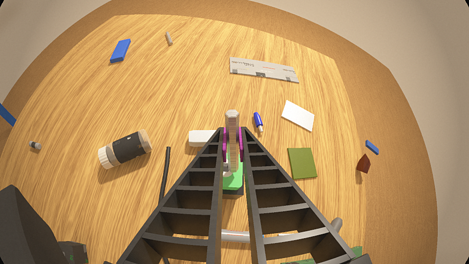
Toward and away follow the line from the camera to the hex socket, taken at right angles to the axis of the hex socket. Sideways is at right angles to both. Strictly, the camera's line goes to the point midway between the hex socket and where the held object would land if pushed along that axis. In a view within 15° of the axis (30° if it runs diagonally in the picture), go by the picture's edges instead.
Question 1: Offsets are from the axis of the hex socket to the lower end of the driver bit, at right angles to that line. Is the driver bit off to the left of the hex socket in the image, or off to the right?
It's off to the right.

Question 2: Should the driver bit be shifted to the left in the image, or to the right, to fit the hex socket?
It should be shifted to the left.

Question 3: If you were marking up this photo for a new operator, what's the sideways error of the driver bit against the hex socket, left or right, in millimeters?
Right, 7.0 mm

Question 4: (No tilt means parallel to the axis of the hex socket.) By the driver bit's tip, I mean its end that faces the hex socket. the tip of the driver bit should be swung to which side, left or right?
left

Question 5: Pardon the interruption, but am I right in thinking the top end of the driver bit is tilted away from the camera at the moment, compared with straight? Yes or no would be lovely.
Yes

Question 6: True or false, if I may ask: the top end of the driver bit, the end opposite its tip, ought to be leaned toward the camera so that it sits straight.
True
